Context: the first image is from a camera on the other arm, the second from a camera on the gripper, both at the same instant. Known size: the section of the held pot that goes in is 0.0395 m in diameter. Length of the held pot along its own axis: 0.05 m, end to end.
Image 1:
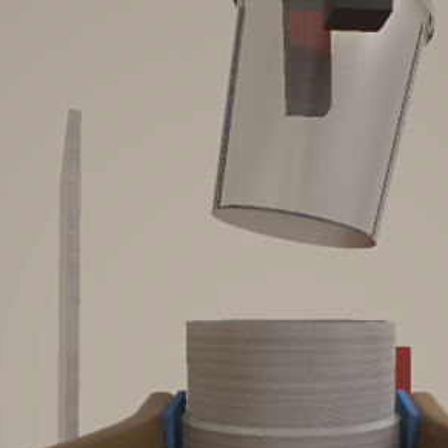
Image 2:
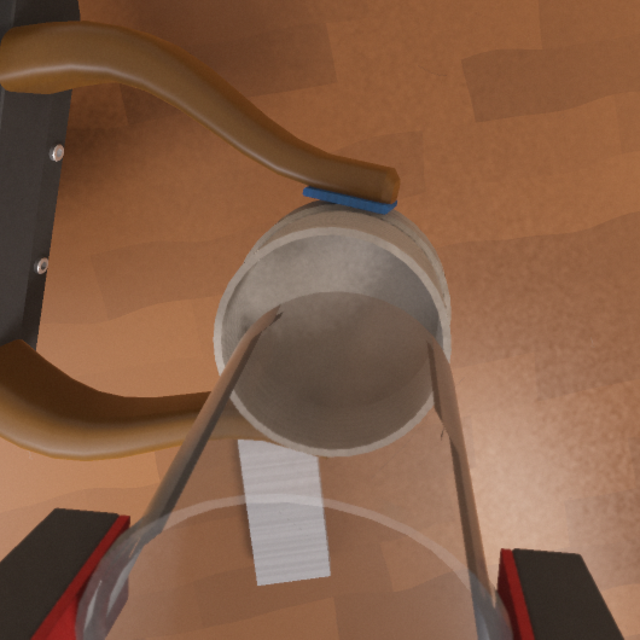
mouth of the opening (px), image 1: (290, 320)
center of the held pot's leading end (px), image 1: (294, 230)
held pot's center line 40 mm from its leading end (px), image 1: (325, 56)
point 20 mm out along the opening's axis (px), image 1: (290, 233)
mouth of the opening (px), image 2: (331, 344)
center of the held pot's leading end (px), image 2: (340, 395)
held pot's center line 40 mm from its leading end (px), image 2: (307, 590)
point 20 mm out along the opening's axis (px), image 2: (319, 383)
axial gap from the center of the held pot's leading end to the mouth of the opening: 21.2 mm
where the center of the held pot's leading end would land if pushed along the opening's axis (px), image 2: (349, 352)
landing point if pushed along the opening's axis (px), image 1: (293, 320)

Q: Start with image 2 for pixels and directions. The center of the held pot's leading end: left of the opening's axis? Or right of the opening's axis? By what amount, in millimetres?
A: right, 3.9 mm

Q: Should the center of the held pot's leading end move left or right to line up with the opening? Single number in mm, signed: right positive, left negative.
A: -3.9

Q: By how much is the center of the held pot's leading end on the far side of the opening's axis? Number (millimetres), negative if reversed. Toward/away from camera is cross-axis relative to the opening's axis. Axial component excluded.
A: 0.6

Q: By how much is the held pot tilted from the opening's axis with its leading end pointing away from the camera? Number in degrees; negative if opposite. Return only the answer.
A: -10

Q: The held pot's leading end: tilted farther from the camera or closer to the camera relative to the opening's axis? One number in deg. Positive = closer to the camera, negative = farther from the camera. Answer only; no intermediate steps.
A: 10
